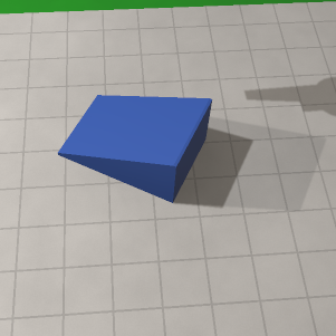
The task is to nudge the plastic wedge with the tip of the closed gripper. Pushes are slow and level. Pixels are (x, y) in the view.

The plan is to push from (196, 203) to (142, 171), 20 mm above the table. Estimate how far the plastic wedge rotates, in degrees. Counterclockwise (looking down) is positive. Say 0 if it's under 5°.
-24
